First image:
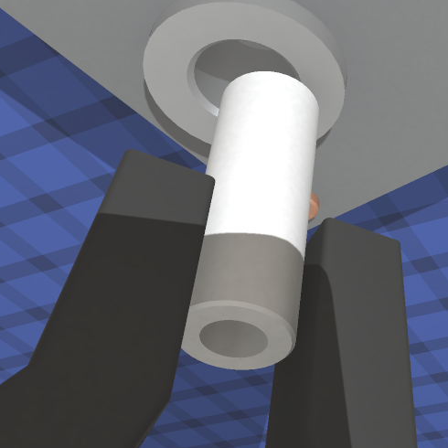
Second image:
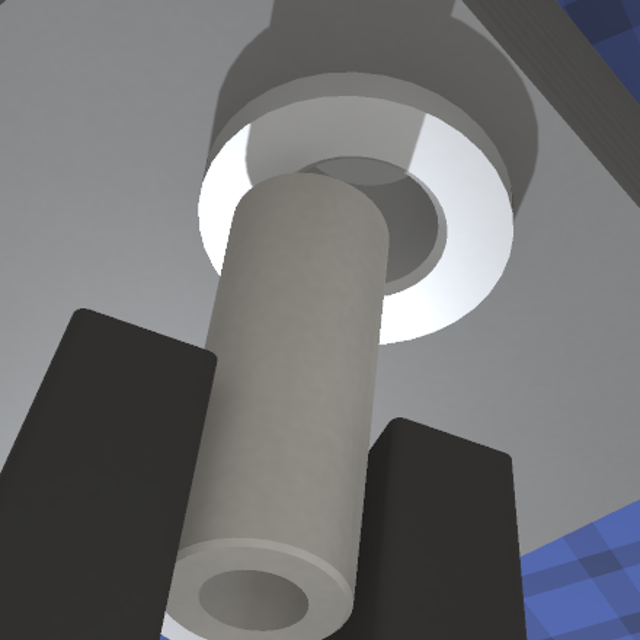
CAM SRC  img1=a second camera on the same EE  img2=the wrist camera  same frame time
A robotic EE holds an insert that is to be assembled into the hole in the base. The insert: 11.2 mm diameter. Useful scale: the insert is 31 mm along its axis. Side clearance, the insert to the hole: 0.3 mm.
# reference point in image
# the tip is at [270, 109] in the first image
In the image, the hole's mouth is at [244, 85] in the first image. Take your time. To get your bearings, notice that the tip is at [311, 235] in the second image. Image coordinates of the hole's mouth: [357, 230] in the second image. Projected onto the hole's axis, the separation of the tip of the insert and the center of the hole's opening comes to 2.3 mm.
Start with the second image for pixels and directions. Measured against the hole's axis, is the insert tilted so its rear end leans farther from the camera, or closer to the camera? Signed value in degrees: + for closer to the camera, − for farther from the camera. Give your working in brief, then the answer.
If it were straight, the insert would be seen about 39° from end-on
It's seen about 42° from end-on
Its rear end leans 42 - 39 = 3° farther from the camera, so its tip points closer to the camera
Final answer: -3
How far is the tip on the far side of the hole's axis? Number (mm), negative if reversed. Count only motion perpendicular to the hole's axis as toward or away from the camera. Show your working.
The second image: tip at [311, 235], hole at [357, 230]
The first image: tip at [270, 109], hole at [244, 85]
Let g be the gap along the axis, d the offset away from the second image's camera, and s the offset to the right in the second image
s ≈ -3.3 mm
In the second image it looks 0.6 mm out along the axis: 0.63 g + 0.78 d + 0.02 s = 0.6
In the first image it looks 2.0 mm out along the axis: 0.69 g - 0.72 d + 0.1 s = 2.0
Solving: g = 2.3 mm, d = -1.0 mm
Final answer: -1.0
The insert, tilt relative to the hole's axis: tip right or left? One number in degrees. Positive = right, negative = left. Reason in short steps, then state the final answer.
Tip at [311, 235]
30 mm back along its center line: [256, 582]
If it were straight, that would be at [272, 570]
The difference has a component of 15.3 px left
At about 17.88 px/mm, that's 15.3 / 17.88 = 0.9 mm
Its rear end leans asin(0.9 / 30) = 2° that way, so its tip points right
Final answer: 2
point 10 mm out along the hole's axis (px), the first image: [230, 147]
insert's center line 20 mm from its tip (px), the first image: [249, 243]
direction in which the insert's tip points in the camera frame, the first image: [0.00, -0.76, 0.65]
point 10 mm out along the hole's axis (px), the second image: [350, 322]
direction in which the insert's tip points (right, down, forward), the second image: [0.00, -0.76, 0.65]
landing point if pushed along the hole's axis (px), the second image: [313, 214]
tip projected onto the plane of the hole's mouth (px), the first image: [273, 95]
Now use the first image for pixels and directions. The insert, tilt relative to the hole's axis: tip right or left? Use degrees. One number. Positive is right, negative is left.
-1
